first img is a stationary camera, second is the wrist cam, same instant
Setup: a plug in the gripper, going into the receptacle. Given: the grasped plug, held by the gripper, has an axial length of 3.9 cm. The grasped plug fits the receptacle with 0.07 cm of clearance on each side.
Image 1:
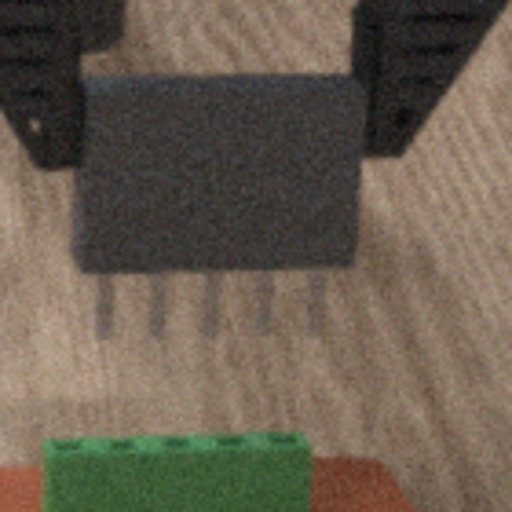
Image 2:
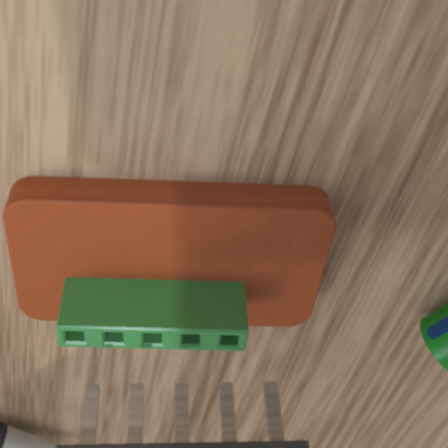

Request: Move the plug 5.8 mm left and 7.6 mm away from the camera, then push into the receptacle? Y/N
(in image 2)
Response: No. Swing the plug's rear end 3° toward the camera, pivoting on its leading end. Twist it 3° clockwise, as seen from its rear end. Then make that move, and guide it straight in.
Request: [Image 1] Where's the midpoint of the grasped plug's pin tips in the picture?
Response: [208, 334]
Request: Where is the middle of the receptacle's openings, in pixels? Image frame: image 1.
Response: [177, 441]
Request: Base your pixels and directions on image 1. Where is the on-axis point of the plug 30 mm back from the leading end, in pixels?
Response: [219, 140]
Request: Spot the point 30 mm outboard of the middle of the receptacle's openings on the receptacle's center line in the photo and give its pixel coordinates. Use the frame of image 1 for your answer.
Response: [182, 245]
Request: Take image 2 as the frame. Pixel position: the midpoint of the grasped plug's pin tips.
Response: [181, 386]
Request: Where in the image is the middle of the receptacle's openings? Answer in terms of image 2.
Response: [152, 339]
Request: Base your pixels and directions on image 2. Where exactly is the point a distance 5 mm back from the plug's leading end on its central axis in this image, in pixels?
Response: [181, 414]
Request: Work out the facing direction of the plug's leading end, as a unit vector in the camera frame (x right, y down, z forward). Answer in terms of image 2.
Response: [-0.02, -0.63, 0.77]
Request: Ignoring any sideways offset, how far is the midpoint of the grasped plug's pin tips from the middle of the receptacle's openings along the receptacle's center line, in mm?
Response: 14.0 mm
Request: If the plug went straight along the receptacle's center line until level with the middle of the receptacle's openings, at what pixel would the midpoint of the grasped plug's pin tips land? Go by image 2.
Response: [181, 318]
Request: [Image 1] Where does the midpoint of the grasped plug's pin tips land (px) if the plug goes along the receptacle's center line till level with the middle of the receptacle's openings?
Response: [206, 424]
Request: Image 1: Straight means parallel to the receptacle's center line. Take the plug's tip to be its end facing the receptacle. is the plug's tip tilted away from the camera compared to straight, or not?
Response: yes
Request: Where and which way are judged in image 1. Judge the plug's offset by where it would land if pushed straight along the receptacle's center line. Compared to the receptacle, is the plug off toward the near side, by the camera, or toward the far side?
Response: Toward the far side, 8.5 mm.
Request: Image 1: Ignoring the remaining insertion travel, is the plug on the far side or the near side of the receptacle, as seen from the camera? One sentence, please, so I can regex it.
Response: It is on the far side.
